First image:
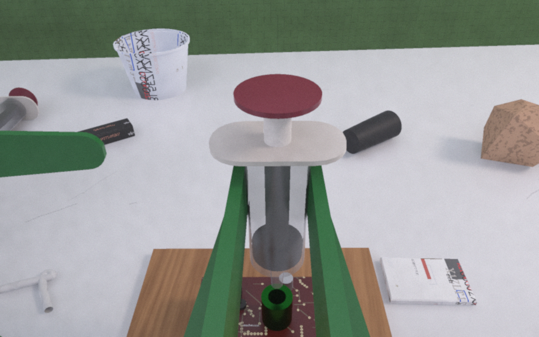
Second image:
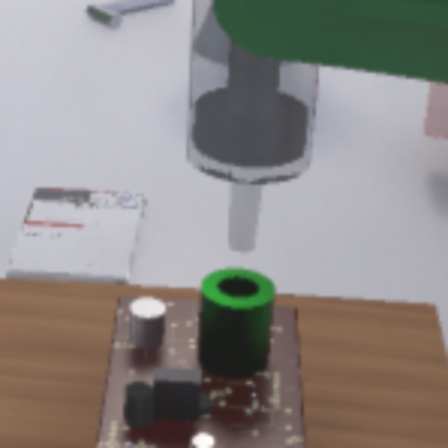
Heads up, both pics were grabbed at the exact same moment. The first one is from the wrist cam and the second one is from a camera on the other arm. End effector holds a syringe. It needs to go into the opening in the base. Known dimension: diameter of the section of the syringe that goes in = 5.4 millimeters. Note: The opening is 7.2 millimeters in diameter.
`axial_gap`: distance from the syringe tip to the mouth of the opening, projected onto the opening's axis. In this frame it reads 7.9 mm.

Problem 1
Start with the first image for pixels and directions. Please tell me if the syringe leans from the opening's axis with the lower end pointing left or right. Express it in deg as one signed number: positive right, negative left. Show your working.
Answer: Lower end at (277, 284)
50 mm back along its center line: (277, 182)
If it were straight, that would be at (277, 182)
The difference has a component of 0.1 px left
At about 3.22 px/mm, that's 0.1 / 3.22 = 0.0 mm
Its rear end leans asin(0.0 / 50) = 0° that way
Answer: 0
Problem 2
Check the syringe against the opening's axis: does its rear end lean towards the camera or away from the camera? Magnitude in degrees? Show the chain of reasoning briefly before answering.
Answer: If it were straight, the syringe would be seen about 38° from end-on
It's seen about 38° from end-on
Its rear end leans 38 - 38 = 0°
Answer: 0°
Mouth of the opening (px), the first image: (277, 296)
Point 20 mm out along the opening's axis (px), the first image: (277, 262)
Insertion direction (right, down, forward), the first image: [0.01, 0.80, 0.59]
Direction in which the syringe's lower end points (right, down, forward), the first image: [0.01, 0.80, 0.59]
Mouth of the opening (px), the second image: (238, 287)
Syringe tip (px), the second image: (241, 245)
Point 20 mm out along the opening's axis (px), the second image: (246, 178)
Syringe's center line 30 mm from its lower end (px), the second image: (253, 73)
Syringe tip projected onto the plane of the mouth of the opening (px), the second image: (238, 287)
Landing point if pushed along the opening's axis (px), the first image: (277, 296)
